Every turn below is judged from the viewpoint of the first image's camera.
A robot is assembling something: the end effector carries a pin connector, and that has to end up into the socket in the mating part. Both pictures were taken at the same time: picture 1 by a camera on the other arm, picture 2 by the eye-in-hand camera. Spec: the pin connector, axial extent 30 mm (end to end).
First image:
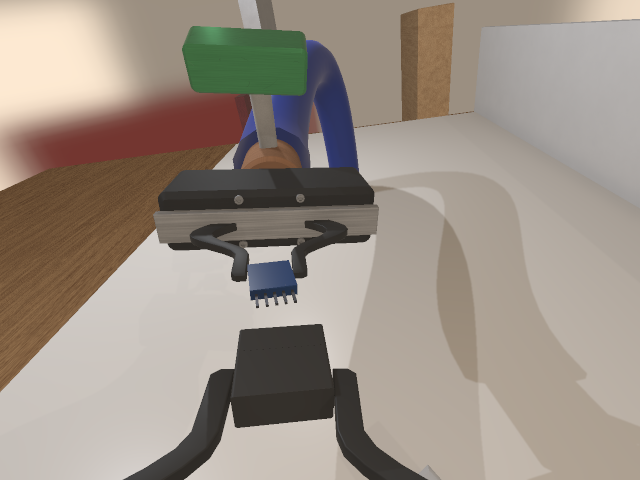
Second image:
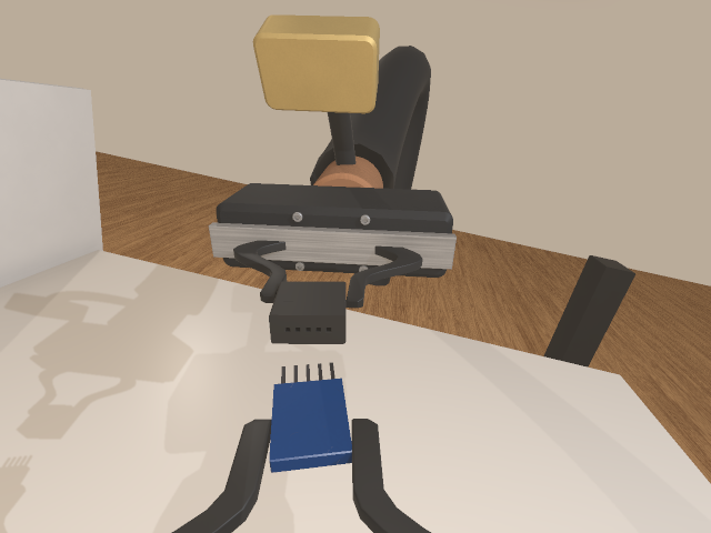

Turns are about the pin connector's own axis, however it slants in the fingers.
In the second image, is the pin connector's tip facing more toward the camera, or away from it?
Away
